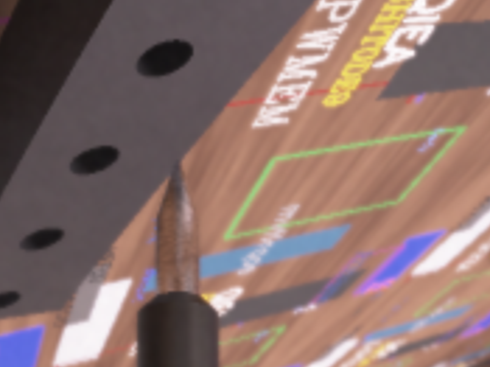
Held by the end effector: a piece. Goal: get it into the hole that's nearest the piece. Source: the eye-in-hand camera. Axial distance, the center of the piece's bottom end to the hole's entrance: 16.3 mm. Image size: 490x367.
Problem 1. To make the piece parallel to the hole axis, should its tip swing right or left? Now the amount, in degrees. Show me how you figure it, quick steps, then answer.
Tip at (177, 161)
20 mm back along its center line: (177, 300)
If it were straight, that would be at (228, 291)
The difference has a component of 50.0 px left
At about 7.73 px/mm, that's 50.0 / 7.73 = 6.5 mm
Its back end leans asin(6.5 / 20) = 19° that way, so its tip points right
So: Left, 19 degrees
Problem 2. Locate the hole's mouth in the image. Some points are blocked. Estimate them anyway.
(164, 58)
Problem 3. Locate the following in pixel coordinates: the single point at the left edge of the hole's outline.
(136, 70)
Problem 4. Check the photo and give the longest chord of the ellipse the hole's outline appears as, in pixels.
61 px
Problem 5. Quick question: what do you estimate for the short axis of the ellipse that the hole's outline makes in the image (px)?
32 px
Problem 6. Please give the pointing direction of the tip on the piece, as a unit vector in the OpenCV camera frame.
[0.00, -0.96, 0.27]
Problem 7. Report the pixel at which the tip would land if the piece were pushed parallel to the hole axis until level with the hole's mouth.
(140, 67)
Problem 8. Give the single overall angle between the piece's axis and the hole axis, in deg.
19 degrees
